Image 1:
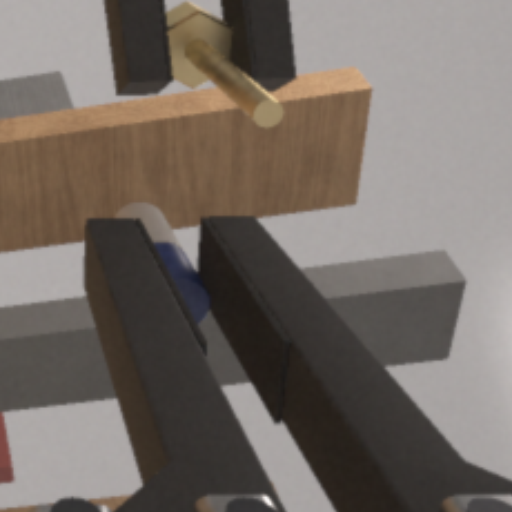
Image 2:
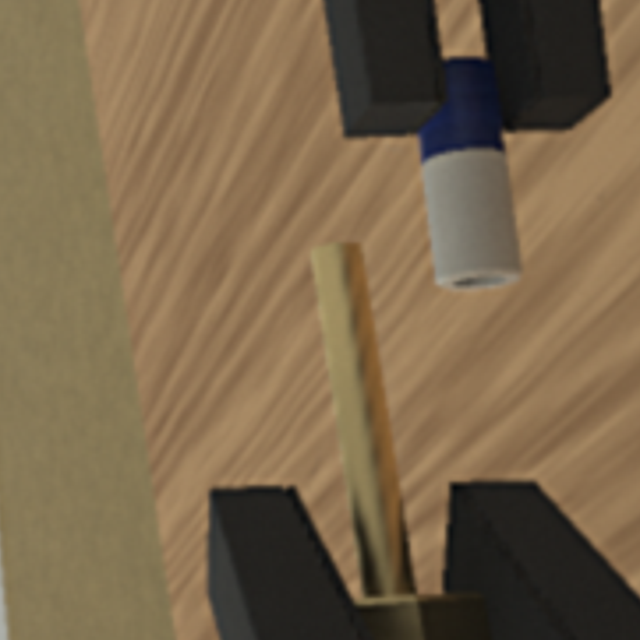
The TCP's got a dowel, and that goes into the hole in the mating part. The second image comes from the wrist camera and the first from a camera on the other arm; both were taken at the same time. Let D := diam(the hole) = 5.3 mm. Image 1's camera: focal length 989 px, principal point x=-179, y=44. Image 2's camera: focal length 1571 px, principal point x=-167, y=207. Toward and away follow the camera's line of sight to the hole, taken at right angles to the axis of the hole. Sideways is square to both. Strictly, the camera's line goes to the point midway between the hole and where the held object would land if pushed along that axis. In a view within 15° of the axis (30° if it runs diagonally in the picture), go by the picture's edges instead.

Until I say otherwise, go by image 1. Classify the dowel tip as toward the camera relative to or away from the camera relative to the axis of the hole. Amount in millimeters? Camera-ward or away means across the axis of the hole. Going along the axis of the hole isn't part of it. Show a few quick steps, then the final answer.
Image 1: tip at x=268, y=113, hole at x=137, y=224
Image 2: tip at x=336, y=248, hole at x=480, y=281
Let g be the gap along the axis, d the offset away from image 1's camera, and s the offset to the right in image 1
s ≈ 26.8 mm
In image 1 it looks 7.1 mm out along the axis: 0.52 g - 0.85 d + 0.13 s = 7.1
In image 2 it looks -4.5 mm out along the axis: 0.98 g + 0.12 d - 0.17 s = -4.5
Solving: g = 0.5 mm, d = -3.9 mm
Answer: 3.9 mm toward
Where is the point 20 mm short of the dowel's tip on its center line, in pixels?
x=221, y=72
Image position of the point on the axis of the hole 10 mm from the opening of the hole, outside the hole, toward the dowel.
x=123, y=197
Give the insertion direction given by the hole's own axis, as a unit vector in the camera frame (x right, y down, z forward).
[-0.05, 0.30, -0.95]
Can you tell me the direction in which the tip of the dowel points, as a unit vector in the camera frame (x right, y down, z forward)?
[-0.01, 0.30, -0.95]
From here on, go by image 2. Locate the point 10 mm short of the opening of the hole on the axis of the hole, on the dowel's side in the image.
x=492, y=375
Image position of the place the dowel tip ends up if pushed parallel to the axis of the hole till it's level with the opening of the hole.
x=335, y=243
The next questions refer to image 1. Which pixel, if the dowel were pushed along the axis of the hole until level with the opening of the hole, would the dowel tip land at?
x=269, y=114
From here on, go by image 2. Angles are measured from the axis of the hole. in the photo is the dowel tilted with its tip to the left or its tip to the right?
left
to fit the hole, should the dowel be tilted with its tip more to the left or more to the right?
right
